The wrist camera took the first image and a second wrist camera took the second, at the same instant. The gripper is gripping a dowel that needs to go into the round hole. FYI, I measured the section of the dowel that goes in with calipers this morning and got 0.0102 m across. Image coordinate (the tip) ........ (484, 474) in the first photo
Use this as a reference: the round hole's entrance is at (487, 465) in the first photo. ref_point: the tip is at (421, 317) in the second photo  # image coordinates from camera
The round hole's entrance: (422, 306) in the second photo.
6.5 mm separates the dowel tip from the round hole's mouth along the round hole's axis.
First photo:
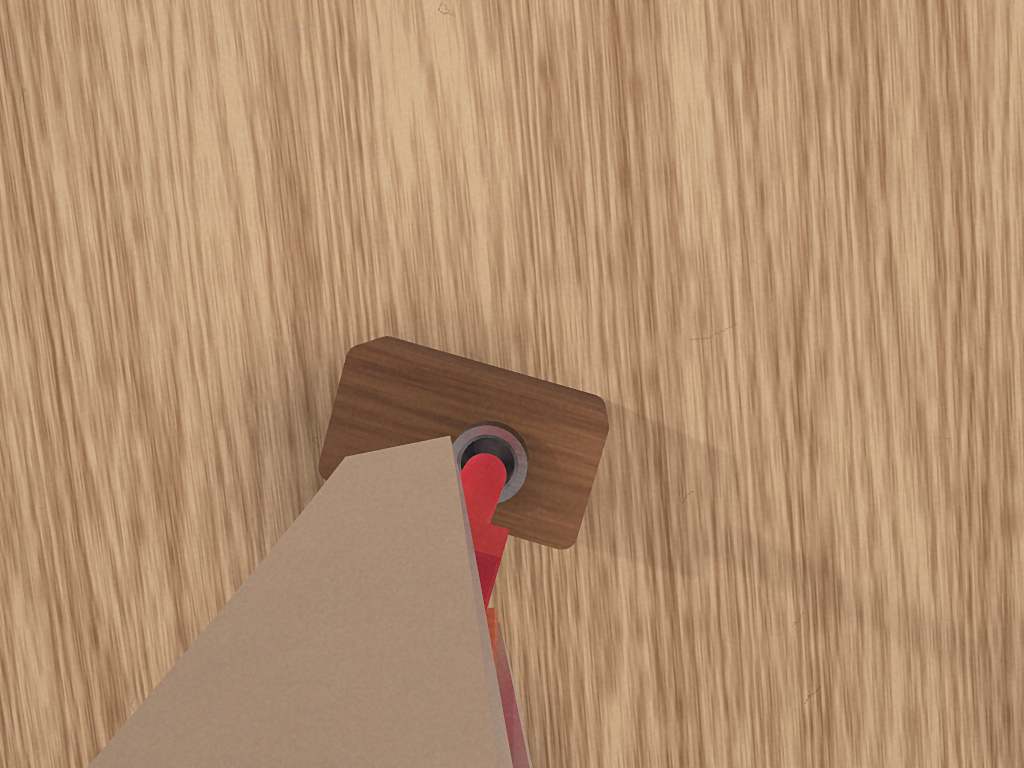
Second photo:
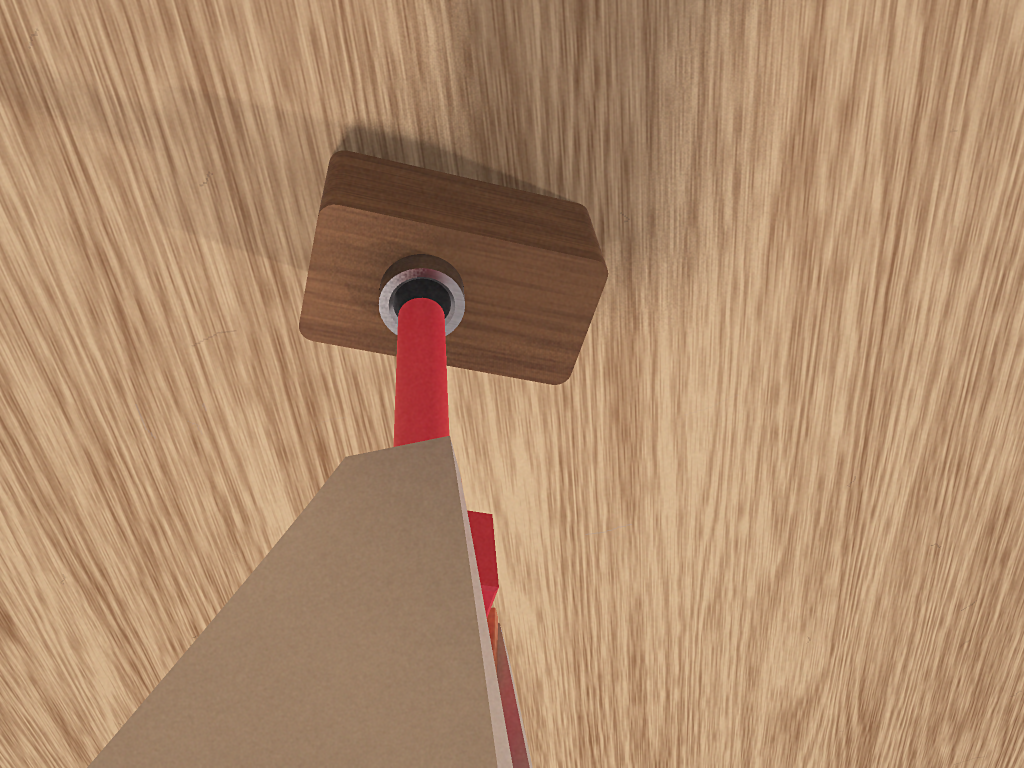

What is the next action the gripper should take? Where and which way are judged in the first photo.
It's lined up and straight, so push it straight in.
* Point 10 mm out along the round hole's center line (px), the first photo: (482, 474)
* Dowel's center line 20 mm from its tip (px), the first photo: (475, 494)
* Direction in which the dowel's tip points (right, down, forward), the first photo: [0.08, -0.11, 0.99]
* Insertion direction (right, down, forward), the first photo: [0.08, -0.11, 0.99]
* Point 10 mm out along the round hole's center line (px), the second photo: (422, 329)
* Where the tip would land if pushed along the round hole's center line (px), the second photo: (421, 302)
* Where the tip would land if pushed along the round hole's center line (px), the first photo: (487, 468)
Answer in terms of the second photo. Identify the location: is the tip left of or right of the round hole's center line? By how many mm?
0 mm
